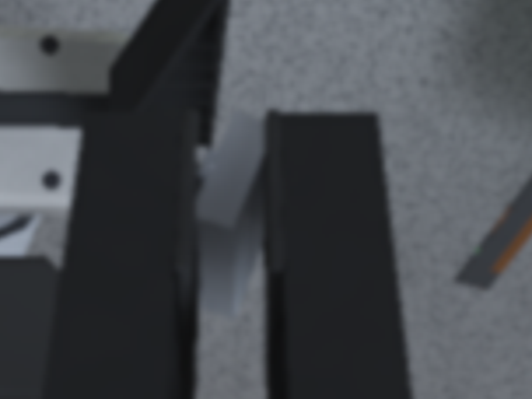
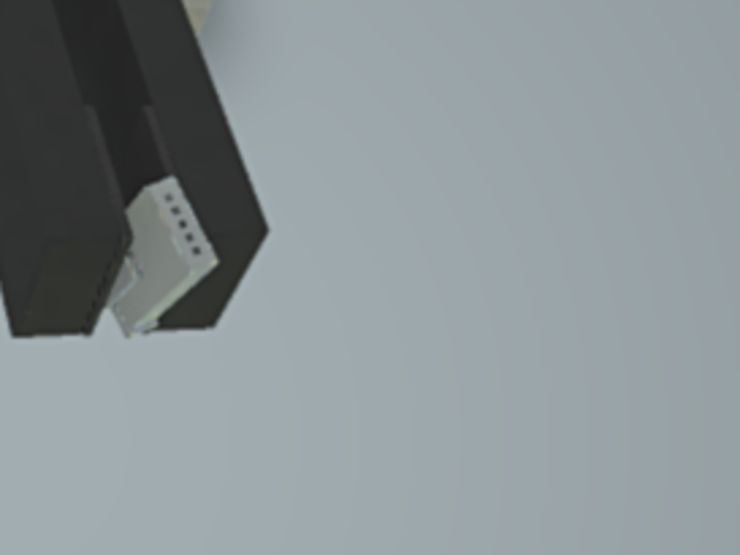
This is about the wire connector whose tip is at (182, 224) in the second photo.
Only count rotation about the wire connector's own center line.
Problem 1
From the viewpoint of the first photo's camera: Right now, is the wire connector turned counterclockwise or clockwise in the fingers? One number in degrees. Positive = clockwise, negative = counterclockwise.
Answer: 19
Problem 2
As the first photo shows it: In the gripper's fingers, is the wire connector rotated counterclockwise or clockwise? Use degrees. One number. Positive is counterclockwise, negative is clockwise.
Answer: -19
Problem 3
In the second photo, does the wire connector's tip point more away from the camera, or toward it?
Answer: Toward
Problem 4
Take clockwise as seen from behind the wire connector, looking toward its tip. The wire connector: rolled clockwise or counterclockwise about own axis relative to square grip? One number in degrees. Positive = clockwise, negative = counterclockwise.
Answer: 19
